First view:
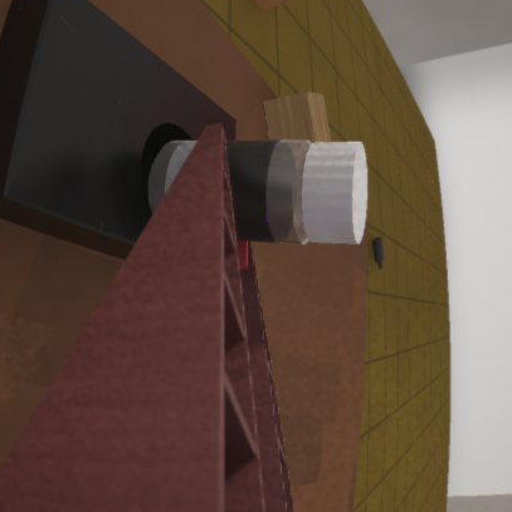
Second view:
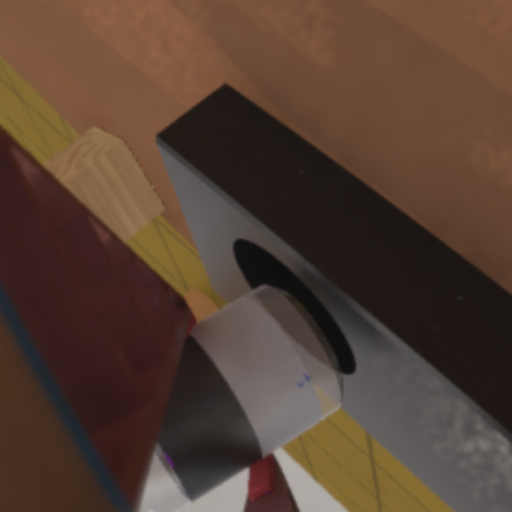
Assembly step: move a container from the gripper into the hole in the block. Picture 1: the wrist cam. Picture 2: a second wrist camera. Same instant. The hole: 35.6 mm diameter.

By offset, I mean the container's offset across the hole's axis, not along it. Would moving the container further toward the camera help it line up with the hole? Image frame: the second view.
No

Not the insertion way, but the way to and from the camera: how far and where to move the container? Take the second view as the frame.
10.1 mm farther from the camera

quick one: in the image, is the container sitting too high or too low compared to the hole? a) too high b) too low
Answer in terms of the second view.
b

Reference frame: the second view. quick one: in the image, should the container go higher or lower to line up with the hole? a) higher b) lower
a

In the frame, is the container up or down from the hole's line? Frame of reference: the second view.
It's down from the line in the frame.

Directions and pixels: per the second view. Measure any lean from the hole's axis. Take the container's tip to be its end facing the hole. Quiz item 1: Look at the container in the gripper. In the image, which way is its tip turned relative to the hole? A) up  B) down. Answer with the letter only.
B

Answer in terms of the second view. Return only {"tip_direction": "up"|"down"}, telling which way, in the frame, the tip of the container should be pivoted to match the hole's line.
{"tip_direction": "up"}

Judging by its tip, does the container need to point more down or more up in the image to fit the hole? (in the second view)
up
